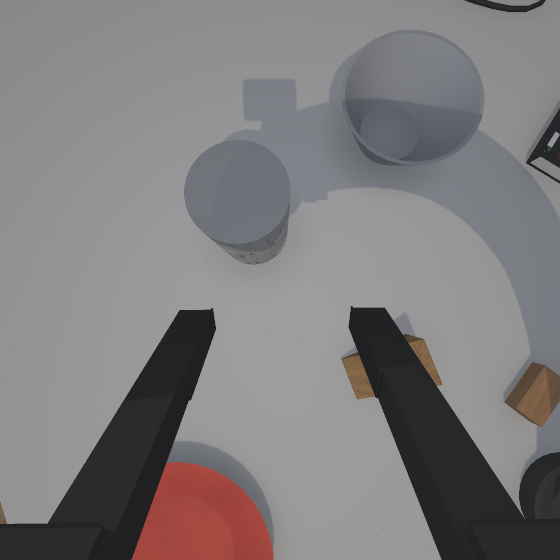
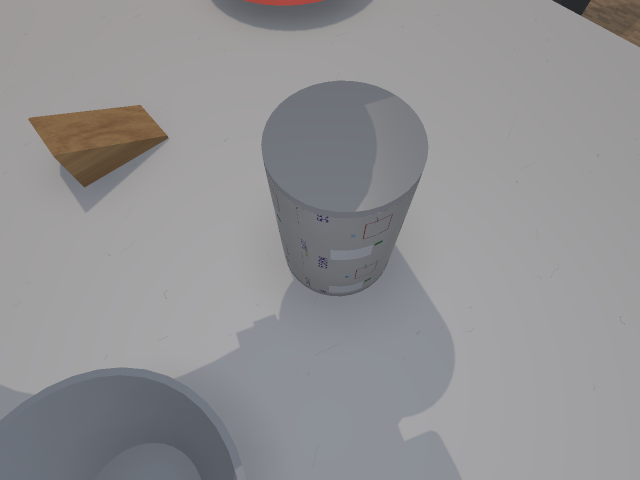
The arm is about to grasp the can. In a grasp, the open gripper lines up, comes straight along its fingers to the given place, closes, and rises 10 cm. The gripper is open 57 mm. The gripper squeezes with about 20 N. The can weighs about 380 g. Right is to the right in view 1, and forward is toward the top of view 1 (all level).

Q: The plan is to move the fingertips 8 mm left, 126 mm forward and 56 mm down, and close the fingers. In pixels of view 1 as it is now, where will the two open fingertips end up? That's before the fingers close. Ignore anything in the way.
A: (227, 121) and (312, 119)

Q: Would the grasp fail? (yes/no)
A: yes

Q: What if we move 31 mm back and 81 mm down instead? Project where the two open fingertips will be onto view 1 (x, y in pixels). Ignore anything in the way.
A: (242, 353) and (321, 352)

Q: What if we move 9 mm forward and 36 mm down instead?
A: (230, 297) and (333, 295)
